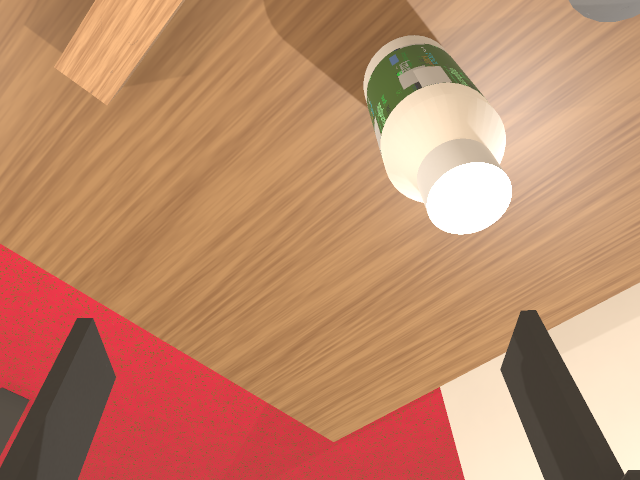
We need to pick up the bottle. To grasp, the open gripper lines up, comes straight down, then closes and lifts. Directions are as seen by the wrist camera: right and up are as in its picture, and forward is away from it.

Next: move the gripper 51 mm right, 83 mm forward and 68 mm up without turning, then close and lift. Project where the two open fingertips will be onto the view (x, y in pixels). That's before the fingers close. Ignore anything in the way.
(318, 137) and (553, 135)

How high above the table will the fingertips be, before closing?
65 mm

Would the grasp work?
Yes
